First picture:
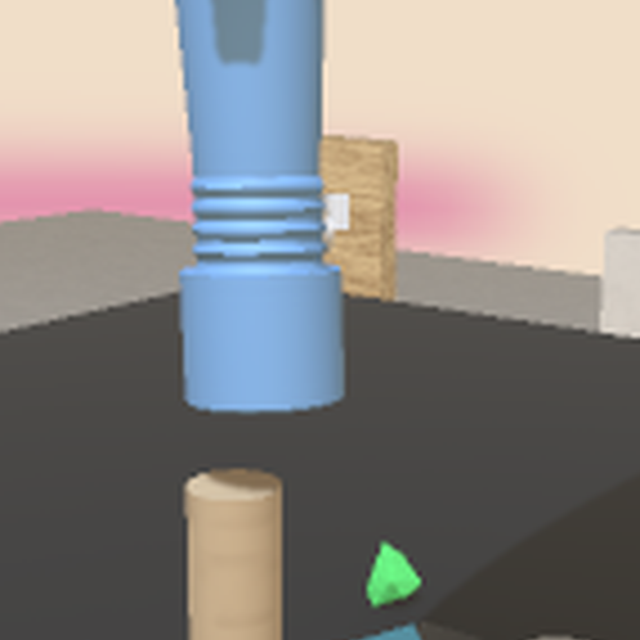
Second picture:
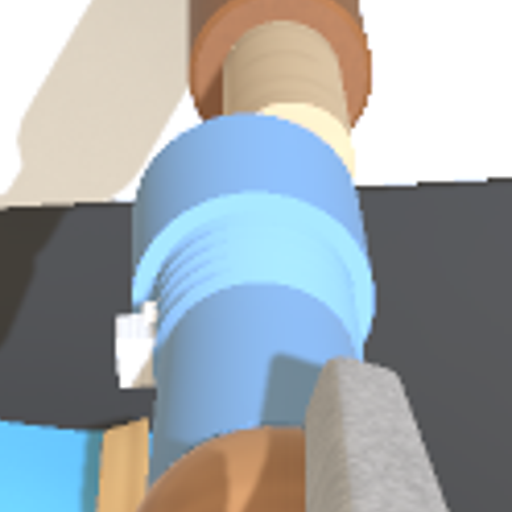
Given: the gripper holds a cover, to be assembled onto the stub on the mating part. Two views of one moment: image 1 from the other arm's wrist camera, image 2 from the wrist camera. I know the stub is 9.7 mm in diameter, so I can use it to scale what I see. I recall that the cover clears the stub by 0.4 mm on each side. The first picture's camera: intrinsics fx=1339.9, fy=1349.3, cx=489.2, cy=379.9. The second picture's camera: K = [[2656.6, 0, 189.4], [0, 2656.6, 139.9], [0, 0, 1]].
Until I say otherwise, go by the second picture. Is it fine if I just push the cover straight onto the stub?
No. Swing the cover's back end 6° closer to the camera, pivoting on its leading end. Shift the cover 3.6 mm right and 0.6 mm closer to the camera. Then guide it straight on.
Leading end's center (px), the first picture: (266, 398)
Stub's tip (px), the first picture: (234, 484)
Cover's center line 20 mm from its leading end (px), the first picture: (258, 202)
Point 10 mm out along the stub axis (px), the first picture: (233, 390)
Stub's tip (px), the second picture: (290, 164)
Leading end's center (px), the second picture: (245, 216)
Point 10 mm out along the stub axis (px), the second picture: (296, 209)
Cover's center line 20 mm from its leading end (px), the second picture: (256, 350)
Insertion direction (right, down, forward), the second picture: [0.00, -0.31, 0.95]
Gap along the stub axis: 8.7 mm
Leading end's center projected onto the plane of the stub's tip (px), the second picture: (243, 176)
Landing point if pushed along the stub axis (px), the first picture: (266, 479)
